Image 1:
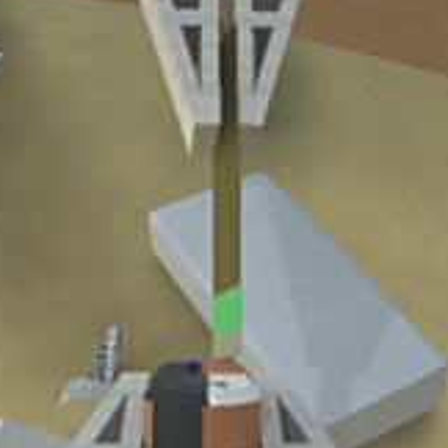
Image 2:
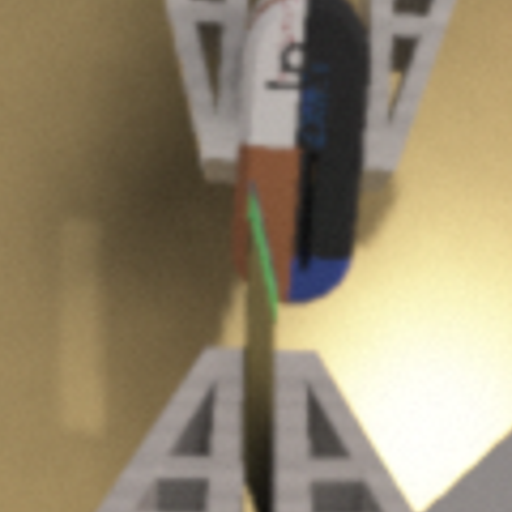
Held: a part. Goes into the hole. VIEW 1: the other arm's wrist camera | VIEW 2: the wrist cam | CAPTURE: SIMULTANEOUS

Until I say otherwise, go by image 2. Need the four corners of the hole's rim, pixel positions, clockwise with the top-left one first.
[307, 153], [317, 154], [307, 269], [298, 268]
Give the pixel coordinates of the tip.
[263, 230]
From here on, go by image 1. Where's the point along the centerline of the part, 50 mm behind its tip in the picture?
[223, 51]
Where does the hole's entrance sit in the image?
[193, 367]
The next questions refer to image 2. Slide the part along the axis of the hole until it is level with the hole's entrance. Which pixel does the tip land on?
[263, 227]
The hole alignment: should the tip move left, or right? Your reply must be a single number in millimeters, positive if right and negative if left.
+5.3
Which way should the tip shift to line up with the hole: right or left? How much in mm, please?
Right, 5.3 mm
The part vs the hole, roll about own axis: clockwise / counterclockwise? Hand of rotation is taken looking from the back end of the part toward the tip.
Counterclockwise
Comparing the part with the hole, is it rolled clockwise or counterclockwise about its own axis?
Counterclockwise
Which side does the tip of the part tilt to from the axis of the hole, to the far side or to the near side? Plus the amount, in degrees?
Near side, 9°
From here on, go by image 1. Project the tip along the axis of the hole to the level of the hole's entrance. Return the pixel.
[226, 366]
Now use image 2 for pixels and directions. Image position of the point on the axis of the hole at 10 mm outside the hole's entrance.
[310, 239]
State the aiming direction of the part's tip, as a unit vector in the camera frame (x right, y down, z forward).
[0.01, -0.55, 0.84]
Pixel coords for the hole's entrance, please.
[307, 212]
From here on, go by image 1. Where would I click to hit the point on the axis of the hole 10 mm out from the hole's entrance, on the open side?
[193, 300]
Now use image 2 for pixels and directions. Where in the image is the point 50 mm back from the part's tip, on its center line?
[258, 507]
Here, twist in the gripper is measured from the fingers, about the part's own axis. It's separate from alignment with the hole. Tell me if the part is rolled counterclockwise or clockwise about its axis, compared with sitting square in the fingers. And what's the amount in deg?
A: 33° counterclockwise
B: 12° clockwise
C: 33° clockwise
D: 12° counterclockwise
D
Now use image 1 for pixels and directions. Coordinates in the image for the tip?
[226, 357]
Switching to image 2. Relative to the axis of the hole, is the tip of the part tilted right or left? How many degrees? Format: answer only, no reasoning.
Right, 1°
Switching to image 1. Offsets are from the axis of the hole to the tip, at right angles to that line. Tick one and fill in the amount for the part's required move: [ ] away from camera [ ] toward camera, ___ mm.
Toward camera, 2.3 mm
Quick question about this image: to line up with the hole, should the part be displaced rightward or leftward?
It should be displaced leftward.
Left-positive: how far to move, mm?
5.1 mm
